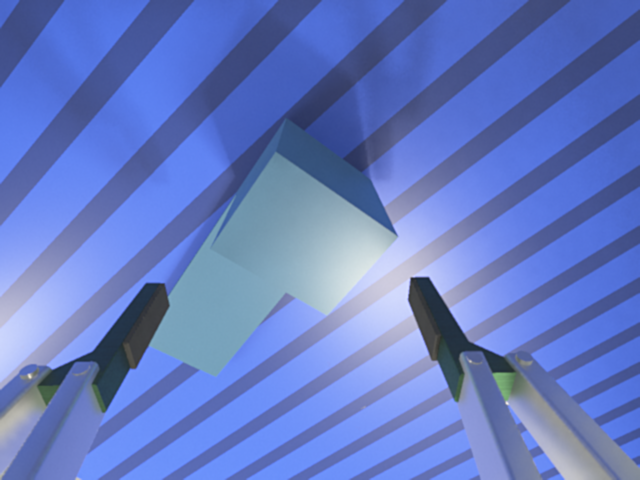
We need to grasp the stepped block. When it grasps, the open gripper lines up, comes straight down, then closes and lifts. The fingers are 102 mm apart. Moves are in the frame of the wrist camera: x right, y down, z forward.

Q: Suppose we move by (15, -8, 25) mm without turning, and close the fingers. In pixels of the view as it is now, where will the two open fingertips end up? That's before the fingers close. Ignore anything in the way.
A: (218, 269) and (426, 265)

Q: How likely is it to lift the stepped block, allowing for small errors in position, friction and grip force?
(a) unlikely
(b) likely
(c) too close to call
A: a

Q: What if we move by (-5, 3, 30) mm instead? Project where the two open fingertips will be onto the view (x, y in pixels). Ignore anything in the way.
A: (182, 290) and (384, 286)

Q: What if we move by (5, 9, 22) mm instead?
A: (196, 306) and (407, 301)

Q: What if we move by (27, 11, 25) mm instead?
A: (243, 309) and (451, 304)

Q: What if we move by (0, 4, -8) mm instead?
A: (159, 306) and (413, 300)
